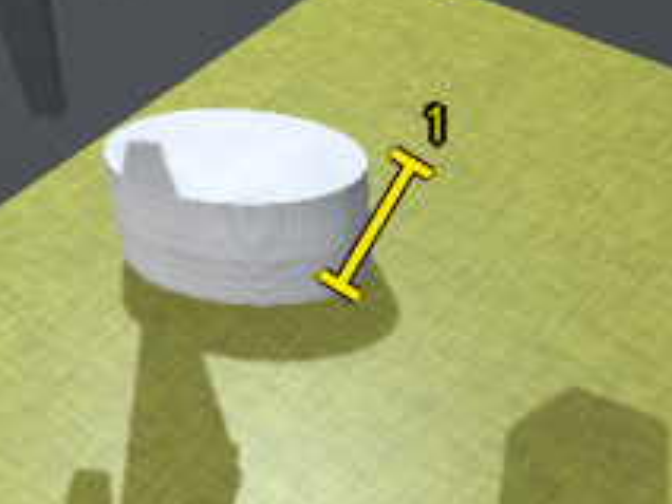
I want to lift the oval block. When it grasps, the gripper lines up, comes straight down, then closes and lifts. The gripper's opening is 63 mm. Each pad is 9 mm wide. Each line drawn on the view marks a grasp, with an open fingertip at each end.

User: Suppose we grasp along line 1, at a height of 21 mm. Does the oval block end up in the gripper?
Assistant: No
